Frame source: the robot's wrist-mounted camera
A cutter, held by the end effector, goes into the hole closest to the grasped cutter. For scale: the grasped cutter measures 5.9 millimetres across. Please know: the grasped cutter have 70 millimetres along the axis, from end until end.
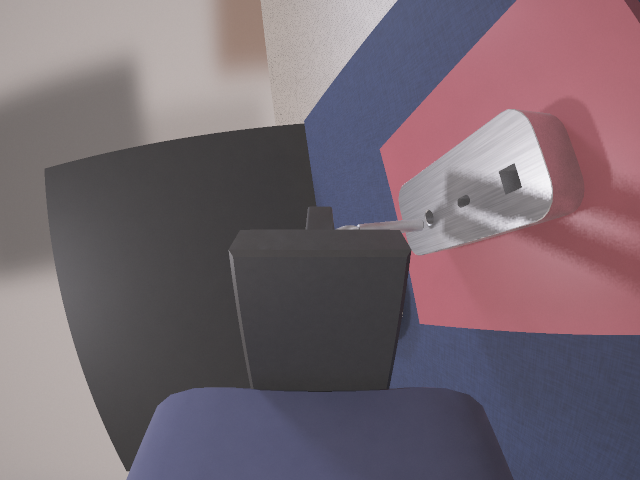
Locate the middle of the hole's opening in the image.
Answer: [429, 217]

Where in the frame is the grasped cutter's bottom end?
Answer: [422, 224]

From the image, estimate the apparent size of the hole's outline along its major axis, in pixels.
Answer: 14 px

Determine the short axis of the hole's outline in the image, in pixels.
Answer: 8 px

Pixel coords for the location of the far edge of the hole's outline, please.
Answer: [425, 218]

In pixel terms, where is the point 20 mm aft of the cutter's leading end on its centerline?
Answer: [382, 228]

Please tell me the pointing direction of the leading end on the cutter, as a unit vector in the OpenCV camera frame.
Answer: [0.99, -0.10, 0.11]

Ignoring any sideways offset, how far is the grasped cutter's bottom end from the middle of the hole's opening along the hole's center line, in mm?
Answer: 3.7 mm

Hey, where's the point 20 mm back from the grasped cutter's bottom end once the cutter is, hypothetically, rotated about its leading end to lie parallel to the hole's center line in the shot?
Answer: [384, 230]

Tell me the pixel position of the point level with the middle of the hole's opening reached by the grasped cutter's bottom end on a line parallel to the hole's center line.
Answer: [428, 223]

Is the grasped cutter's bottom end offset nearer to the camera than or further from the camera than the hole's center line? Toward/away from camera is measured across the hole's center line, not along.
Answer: Further

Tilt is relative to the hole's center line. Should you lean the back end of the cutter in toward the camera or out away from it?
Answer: toward

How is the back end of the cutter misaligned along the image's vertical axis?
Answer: Tilted up

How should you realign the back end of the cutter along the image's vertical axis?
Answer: Tilt it down
